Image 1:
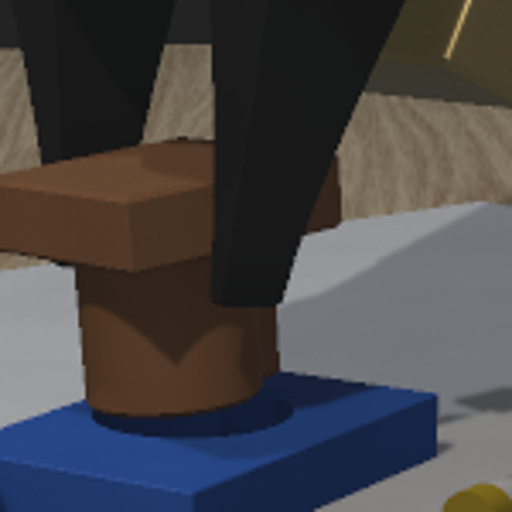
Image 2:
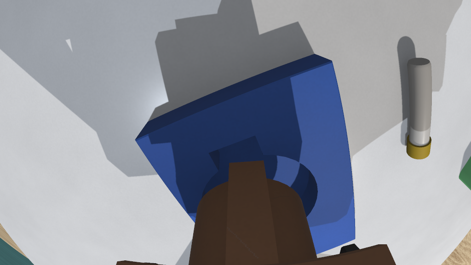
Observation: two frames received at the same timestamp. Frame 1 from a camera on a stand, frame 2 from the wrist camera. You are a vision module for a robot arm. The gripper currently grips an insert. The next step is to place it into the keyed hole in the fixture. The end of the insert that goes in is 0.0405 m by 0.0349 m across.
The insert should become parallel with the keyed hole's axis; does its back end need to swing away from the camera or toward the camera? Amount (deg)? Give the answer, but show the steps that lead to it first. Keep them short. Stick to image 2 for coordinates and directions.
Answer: If it were straight, the insert would be seen about 48° from end-on
It's seen about 51° from end-on
Its back end leans 51 - 48 = 3° away from the camera, so its leading end points toward the camera
So: toward, 3°
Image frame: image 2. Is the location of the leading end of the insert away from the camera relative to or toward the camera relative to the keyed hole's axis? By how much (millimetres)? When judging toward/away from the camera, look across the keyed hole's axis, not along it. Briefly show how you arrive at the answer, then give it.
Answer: Image 2: leading end at (250, 214), keyed hole at (260, 204)
Image 1: leading end at (174, 397), keyed hole at (192, 412)
Let g be the gap along the axis, d the offset away from image 2's camera, and s the offset to the right in image 2
s ≈ -4.0 mm
In image 2 it looks 2.5 mm out along the axis: 0.72 g + 0.7 d + 0.02 s = 2.5
In image 1 it looks 3.0 mm out along the axis: 0.97 g - 0.16 d - 0.19 s = 3.0
Solving: g = 2.5 mm, d = 1.1 mm
So: away, 1.1 mm
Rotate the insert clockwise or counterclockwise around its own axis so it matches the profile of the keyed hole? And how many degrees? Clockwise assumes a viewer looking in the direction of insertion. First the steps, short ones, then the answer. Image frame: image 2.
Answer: Across its leading end, its midline runs from (202, 216) to (298, 209)
Matched to the keyed hole, that would run from (206, 224) to (297, 200)
So it's rolled about 17° clockwise
So: counterclockwise, 17°
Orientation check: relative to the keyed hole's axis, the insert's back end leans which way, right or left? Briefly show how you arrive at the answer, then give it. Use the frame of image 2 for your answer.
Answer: Leading end at (250, 214)
10 mm back along its center line: (251, 238)
If it were straight, that would be at (253, 237)
The difference has a component of 1.6 px left
At about 3.34 px/mm, that's 1.6 / 3.34 = 0.5 mm
Its back end leans asin(0.5 / 10) = 3° that way, so its leading end points right
So: left
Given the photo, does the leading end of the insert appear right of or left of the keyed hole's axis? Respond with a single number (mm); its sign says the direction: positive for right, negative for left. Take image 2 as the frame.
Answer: -4.0
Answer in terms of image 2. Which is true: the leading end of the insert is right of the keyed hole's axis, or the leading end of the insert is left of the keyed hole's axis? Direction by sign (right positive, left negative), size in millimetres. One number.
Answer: -4.0
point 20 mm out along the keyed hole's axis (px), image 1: (191, 310)
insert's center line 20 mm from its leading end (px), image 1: (166, 296)
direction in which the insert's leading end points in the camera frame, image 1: [0.11, 0.92, 0.38]
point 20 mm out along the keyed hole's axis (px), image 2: (269, 254)
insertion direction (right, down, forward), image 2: [-0.04, -0.45, 0.89]
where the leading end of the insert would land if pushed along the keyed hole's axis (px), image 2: (249, 208)
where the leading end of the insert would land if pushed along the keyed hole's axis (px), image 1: (174, 409)
